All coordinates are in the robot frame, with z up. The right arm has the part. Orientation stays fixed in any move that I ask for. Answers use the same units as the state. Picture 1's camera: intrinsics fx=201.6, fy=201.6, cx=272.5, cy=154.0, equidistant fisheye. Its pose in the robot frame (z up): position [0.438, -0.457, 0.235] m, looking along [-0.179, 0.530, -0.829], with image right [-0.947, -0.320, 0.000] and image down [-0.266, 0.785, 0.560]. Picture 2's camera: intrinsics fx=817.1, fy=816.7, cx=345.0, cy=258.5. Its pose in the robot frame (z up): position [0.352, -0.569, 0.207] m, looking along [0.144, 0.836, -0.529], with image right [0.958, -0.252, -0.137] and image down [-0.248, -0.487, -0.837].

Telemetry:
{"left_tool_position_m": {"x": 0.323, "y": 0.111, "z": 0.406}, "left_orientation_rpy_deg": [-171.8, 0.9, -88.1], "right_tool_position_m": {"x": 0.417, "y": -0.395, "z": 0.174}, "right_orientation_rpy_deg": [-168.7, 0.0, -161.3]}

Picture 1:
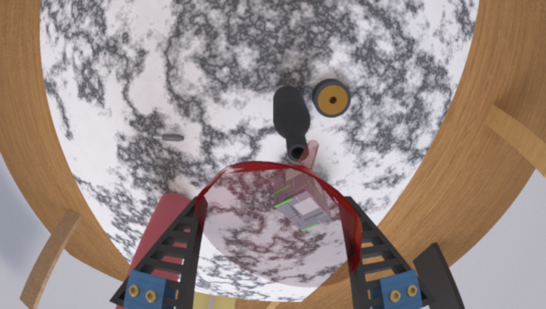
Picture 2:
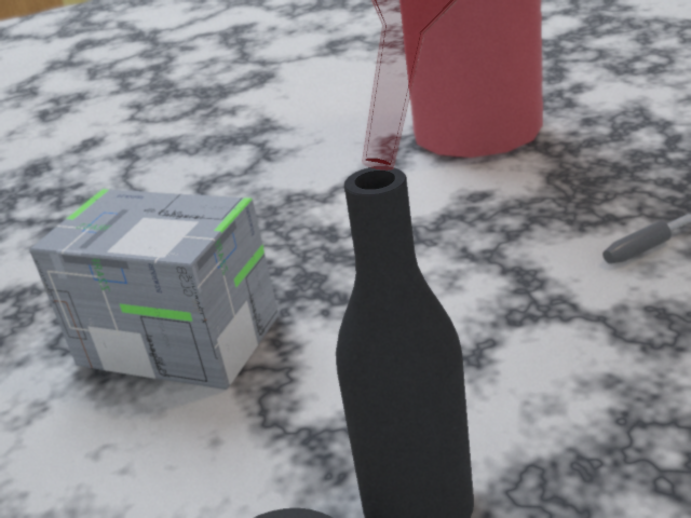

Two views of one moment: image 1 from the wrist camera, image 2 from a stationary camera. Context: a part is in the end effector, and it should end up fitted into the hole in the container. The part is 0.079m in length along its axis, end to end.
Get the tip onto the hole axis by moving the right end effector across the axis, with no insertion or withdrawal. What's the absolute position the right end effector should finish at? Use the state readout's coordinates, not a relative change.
{"x": 0.420, "y": -0.379, "z": 0.174}
